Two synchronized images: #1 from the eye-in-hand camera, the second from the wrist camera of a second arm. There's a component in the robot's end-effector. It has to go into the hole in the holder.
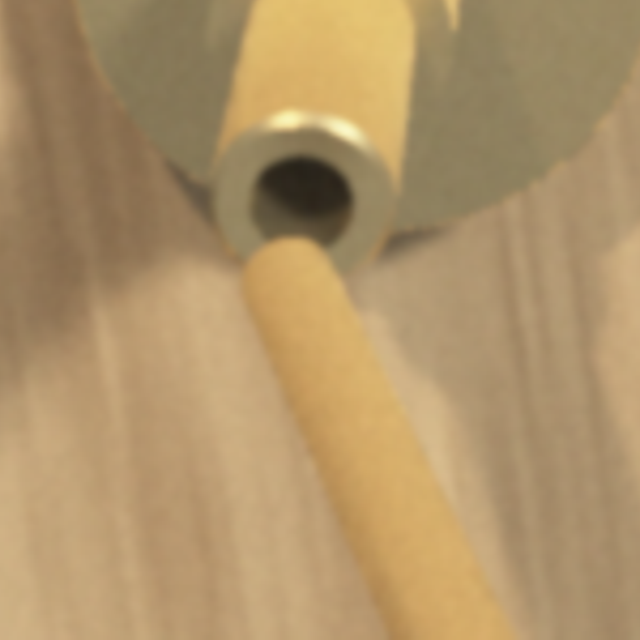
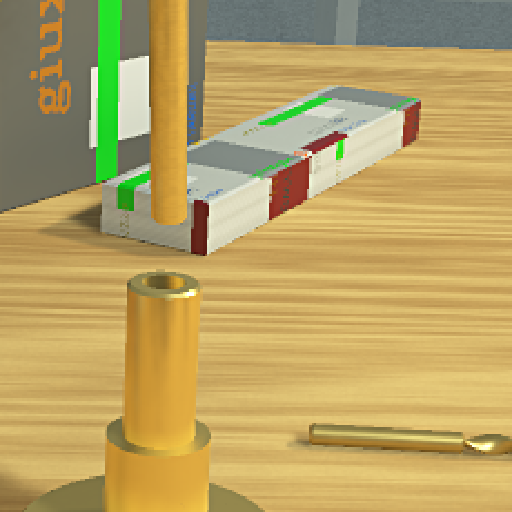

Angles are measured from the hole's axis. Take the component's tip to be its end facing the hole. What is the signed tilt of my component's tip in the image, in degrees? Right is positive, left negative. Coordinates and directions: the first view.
-17°
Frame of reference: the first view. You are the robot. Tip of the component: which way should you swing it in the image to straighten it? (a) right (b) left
a
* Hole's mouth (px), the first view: (301, 204)
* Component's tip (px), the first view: (287, 282)
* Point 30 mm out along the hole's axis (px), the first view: (238, 567)
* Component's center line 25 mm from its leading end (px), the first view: (434, 601)
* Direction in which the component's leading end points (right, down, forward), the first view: [-0.27, -0.23, 0.93]
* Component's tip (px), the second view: (169, 215)
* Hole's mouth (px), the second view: (164, 282)
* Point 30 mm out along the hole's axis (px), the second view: (174, 18)
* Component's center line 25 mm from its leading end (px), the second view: (168, 12)
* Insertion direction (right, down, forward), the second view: [-0.04, 0.93, 0.37]
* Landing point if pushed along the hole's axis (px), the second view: (166, 282)
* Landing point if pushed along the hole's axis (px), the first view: (301, 199)
